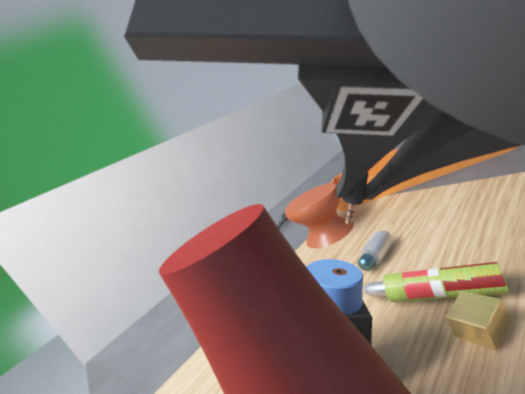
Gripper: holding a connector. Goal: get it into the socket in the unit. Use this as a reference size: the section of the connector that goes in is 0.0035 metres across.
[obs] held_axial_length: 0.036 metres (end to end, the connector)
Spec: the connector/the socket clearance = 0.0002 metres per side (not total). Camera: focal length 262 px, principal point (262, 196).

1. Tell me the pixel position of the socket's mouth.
(339, 271)

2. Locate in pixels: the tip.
(348, 223)

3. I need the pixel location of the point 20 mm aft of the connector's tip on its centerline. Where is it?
(354, 190)

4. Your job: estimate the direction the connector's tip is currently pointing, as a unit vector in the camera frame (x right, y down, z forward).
[-0.03, 0.91, 0.42]

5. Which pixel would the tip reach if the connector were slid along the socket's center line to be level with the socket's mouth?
(347, 271)

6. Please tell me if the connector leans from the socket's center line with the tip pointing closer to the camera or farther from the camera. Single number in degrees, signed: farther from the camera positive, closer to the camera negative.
+10

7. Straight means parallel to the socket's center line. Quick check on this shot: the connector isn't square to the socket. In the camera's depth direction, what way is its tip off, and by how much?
Away from the camera, 10°

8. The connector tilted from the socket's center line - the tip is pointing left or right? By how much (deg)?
Left, 8°

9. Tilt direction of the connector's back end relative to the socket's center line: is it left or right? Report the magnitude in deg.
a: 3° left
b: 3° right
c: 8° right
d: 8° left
c

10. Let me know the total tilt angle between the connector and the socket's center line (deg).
13°
